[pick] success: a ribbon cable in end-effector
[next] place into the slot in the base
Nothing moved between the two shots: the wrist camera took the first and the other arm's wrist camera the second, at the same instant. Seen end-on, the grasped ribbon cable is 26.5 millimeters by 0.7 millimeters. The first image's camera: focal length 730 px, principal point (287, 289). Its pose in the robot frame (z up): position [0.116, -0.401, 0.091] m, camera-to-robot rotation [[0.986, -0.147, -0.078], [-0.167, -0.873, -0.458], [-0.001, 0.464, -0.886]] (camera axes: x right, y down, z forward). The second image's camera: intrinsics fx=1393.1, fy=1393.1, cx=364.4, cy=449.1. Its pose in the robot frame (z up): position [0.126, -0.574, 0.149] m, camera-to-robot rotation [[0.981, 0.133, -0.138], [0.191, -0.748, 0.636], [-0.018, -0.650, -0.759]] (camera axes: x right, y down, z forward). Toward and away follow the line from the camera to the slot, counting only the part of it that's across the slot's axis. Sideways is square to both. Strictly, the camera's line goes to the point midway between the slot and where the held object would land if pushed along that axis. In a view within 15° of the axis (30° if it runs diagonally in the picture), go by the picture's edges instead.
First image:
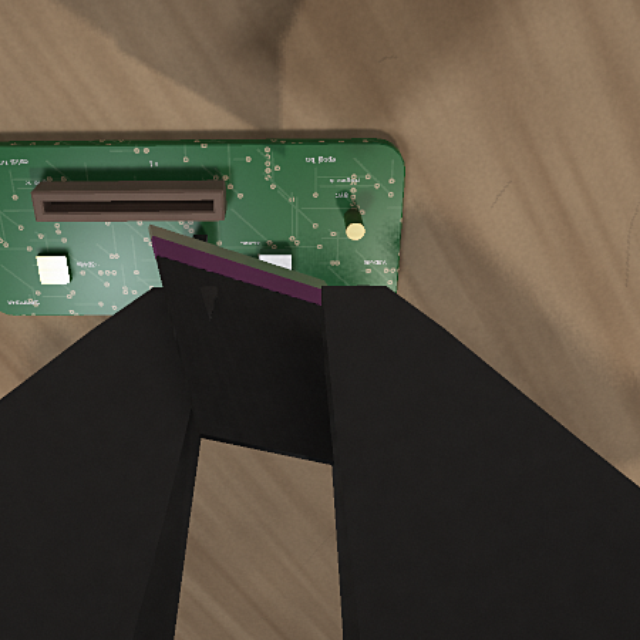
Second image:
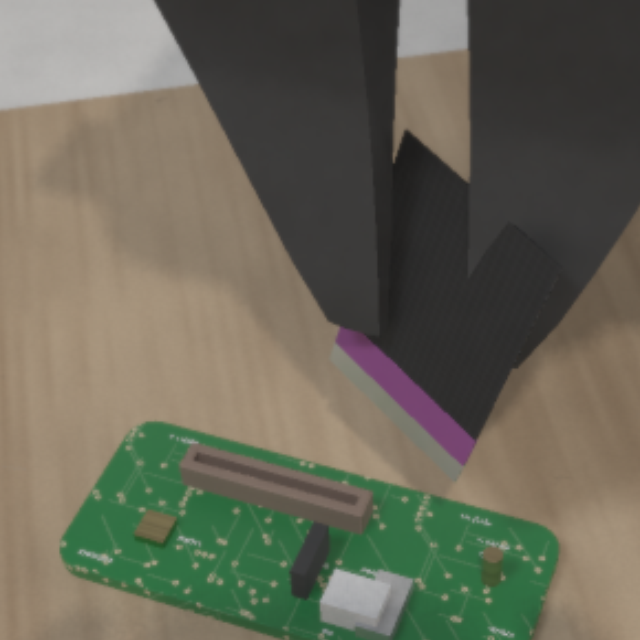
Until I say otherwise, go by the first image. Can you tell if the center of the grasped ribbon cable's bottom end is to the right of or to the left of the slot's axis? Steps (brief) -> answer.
Tip at (240, 255), slot at (128, 206)
Gap along the axis ≈ 20.4 mm
Pushed straight in, it lands at (247, 202)
Its miss has a component of 112.1 px right
Scale that way ≈ 6.23 px/mm
Offset = 112.1 / 6.23 = 18.0 mm
So: right
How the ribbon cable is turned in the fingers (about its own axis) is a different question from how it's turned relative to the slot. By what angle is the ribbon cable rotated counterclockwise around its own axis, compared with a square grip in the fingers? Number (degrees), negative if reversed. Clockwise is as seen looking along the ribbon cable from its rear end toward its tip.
-25
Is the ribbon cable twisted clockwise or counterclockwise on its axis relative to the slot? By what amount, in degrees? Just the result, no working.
clockwise, 26°
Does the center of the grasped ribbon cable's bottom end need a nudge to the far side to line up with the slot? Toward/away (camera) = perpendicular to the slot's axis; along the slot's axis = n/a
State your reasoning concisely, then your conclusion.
The first image: tip at (240, 255), slot at (128, 206)
The second image: tip at (392, 418), slot at (274, 477)
Let g be the gap along the axis, d the offset away from the first image's camera, and s the offset to the right in the first image
s ≈ 18.0 mm
In the first image it looks -1.4 mm out along the axis: 0.41 g + 0.9 d - 0.16 s = -1.4
In the second image it looks 6.5 mm out along the axis: 0.64 g - 0.51 d - 0.58 s = 6.5
Solving: g = 20.4 mm, d = -7.6 mm
So: yes
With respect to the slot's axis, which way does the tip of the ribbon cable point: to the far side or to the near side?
far side
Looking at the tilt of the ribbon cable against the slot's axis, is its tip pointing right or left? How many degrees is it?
left, 13°
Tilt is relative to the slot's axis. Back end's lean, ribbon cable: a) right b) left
a
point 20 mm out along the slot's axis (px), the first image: (100, 259)
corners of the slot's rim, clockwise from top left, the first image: (42, 202), (212, 200), (213, 211), (44, 213)
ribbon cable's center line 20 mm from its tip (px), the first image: (274, 325)
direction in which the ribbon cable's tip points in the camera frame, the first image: [-0.25, -0.44, 0.86]
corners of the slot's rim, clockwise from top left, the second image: (197, 450), (359, 495), (354, 504), (192, 459)
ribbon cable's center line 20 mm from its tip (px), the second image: (428, 329)
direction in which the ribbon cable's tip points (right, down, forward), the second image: [-0.22, 0.57, 0.79]
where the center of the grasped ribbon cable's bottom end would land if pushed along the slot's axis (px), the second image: (392, 506)
